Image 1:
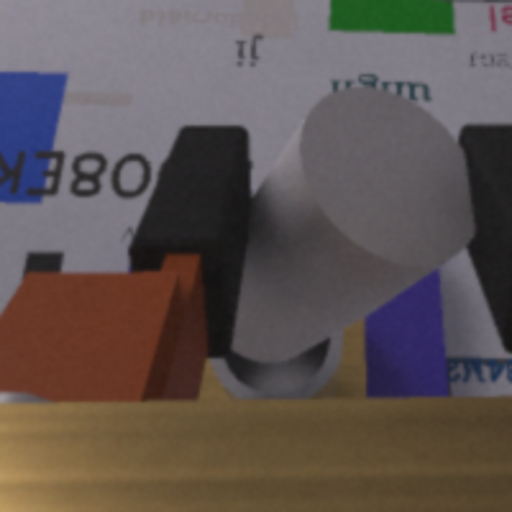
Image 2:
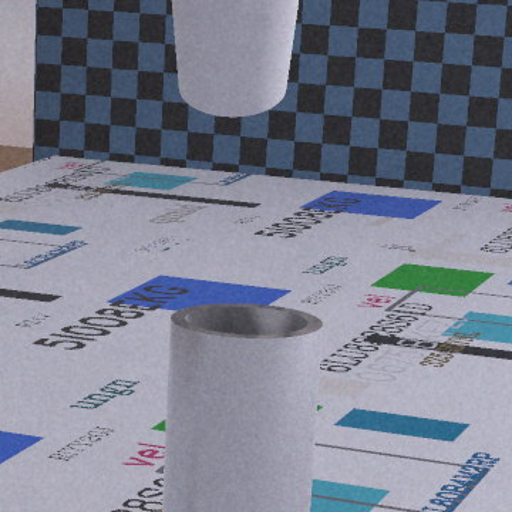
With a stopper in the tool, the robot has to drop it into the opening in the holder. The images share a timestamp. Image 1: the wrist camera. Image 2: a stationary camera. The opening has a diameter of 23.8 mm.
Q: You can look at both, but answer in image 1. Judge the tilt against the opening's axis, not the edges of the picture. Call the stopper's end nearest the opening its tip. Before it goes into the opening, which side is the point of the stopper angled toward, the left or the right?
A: It's angled toward the left.

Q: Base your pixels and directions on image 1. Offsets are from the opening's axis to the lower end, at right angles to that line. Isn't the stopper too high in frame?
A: No

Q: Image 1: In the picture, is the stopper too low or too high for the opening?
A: It's too low in the picture.

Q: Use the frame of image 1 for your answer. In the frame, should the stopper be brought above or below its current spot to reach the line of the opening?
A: Above

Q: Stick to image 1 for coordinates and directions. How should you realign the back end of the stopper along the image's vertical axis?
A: Tilt it down

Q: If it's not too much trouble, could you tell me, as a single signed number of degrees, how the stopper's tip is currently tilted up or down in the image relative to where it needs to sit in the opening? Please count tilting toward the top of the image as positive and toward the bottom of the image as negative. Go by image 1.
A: -7°

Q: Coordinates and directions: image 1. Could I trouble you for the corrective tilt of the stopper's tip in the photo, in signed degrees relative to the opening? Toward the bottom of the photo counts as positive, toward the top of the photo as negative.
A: -7°
